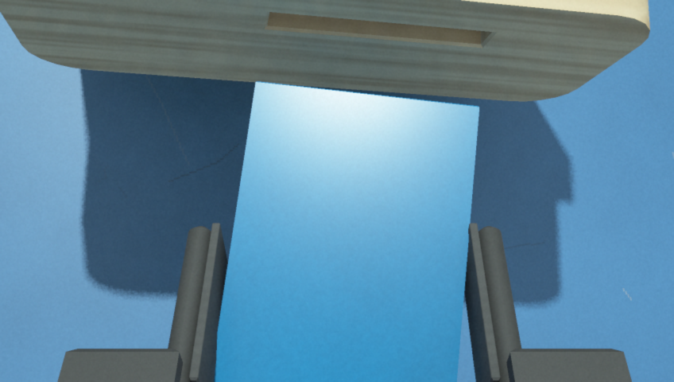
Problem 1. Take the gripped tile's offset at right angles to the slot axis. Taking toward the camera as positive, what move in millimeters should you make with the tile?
2.6 mm
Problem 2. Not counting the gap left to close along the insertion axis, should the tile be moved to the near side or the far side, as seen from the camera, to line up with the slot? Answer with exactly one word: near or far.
near
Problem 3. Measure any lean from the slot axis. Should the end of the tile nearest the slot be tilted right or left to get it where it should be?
left
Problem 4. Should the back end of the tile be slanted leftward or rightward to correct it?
It should be slanted rightward.
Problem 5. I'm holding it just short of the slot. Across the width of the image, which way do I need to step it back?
To the right.
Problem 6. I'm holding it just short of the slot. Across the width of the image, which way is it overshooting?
To the left.
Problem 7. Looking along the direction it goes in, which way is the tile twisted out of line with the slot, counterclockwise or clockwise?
It's twisted 10° counterclockwise out of line.
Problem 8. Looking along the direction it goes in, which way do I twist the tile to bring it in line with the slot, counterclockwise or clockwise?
Twist it 10° clockwise.
